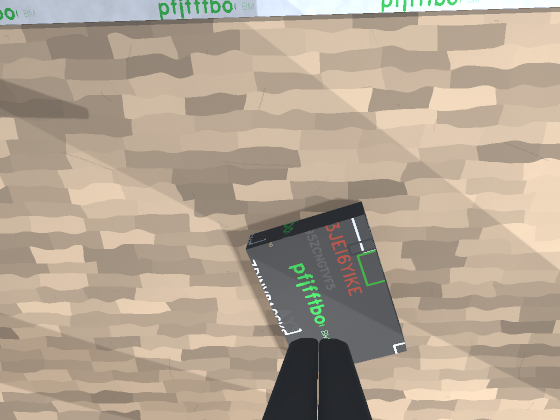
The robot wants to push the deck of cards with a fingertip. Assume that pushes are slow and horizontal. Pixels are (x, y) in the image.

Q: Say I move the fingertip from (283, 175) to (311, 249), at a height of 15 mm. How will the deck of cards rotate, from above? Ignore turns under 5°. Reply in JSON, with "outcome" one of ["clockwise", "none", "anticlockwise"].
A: {"outcome": "none"}
